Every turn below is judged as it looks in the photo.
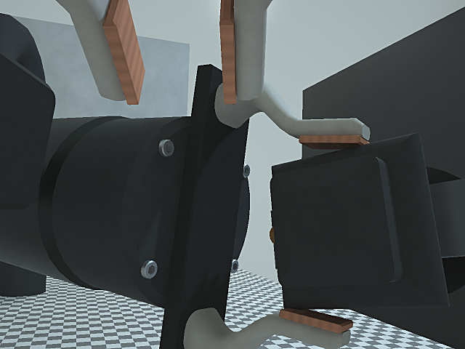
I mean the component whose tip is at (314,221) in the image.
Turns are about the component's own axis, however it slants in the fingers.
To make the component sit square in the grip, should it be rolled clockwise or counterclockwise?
clockwise
